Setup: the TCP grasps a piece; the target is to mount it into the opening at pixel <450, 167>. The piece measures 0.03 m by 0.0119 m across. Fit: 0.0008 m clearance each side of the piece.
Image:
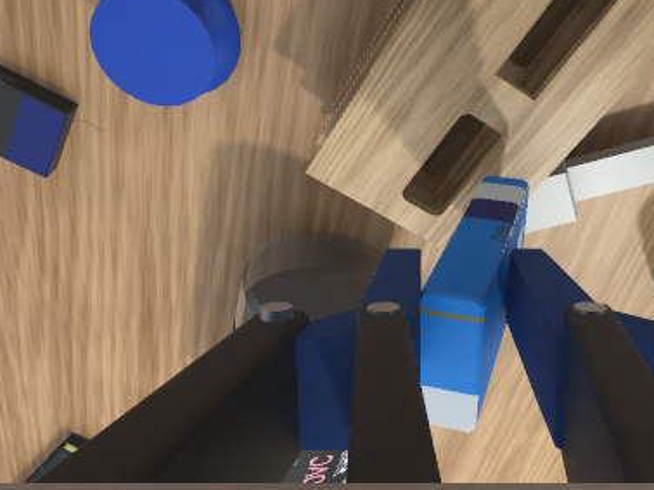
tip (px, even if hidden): (501, 230)
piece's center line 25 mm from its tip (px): (483, 275)
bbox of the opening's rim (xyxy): [398, 110, 506, 219]
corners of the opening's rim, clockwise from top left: (464, 110), (506, 137), (438, 219), (398, 196)
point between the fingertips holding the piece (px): (463, 285)
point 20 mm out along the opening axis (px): (451, 209)
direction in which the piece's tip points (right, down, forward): [0.27, -0.41, 0.87]
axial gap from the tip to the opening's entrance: 14.5 mm
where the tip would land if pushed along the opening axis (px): (498, 200)

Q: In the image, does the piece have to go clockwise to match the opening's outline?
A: Yes.

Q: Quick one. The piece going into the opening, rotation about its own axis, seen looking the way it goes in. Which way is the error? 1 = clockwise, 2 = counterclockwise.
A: 2

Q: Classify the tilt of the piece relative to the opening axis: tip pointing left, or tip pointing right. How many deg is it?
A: 12.7° right

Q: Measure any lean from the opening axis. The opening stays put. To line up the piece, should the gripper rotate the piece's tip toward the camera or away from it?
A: Rotate the tip 11.8° toward the camera.

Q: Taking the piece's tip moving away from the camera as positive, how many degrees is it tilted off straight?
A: 11.8°

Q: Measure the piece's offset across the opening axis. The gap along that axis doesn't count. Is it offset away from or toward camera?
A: Away

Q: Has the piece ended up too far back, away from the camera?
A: Yes

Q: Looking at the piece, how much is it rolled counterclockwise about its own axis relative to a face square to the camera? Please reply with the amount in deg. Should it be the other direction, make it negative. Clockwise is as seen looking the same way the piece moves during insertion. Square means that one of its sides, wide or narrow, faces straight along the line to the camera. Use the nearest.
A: 15.4
